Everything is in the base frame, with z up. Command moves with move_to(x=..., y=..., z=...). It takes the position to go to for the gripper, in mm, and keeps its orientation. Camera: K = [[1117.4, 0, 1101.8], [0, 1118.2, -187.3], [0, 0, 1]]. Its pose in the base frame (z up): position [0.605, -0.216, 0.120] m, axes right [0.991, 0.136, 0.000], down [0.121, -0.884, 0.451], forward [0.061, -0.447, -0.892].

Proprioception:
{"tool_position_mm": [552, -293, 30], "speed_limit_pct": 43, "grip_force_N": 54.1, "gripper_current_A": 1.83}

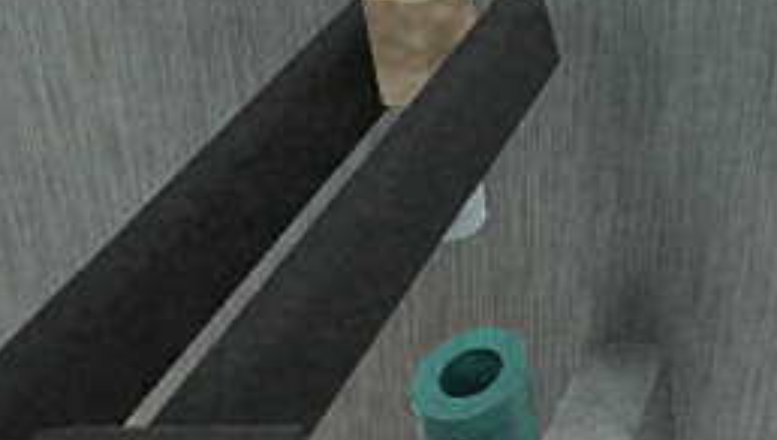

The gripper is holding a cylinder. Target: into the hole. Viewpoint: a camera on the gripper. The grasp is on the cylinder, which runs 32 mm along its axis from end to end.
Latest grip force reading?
54.1 N

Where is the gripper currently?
[552, -293, 30]

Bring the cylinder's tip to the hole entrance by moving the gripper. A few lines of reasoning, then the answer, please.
Now at [552, -293, 30]
Move by [0, -20, 3]
x: 552 + 0 = 552
y: -293 - 20 = -313
z: 30 + 3 = 33
So: move_to(x=552, y=-313, z=33)
